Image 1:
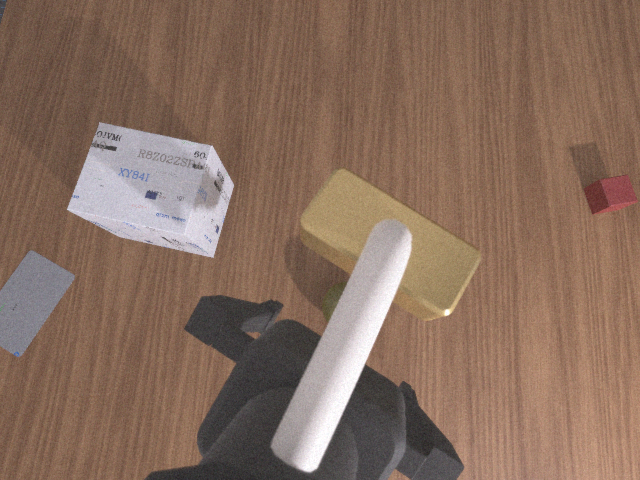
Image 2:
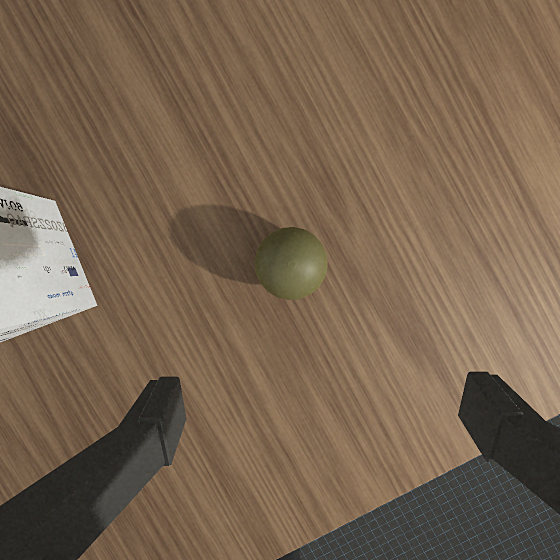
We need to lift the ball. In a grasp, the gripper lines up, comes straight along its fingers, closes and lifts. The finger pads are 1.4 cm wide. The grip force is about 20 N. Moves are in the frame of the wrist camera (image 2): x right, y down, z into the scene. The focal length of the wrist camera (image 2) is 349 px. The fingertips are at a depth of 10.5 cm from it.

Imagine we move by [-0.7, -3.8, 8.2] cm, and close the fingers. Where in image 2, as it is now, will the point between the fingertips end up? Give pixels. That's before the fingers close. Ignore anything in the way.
[290, 275]

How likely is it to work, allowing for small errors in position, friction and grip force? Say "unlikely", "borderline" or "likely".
unlikely
